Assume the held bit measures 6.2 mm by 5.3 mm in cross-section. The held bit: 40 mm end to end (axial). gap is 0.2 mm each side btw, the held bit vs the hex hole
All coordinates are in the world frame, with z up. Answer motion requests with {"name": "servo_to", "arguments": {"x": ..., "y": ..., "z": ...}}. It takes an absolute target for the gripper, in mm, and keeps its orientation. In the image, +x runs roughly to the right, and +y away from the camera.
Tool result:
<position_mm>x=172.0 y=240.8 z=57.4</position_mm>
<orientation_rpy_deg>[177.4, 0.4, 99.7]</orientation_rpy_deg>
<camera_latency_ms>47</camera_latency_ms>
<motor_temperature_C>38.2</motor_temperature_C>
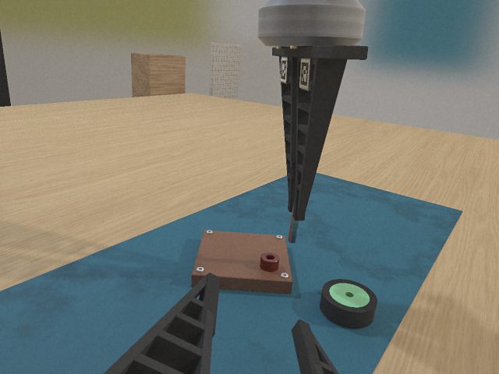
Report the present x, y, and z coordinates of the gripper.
x=172.0 y=240.8 z=57.4
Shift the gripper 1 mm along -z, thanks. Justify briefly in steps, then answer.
Now at x=172.0 y=240.8 z=57.4
Move by x=0.0 y=0.0 z=-1.0
x: 172.0 + 0.0 = 172.0
y: 240.8 + 0.0 = 240.8
z: 57.4 - 1.0 = 56.4
Answer: {"name": "servo_to", "arguments": {"x": 172.0, "y": 240.8, "z": 56.4}}
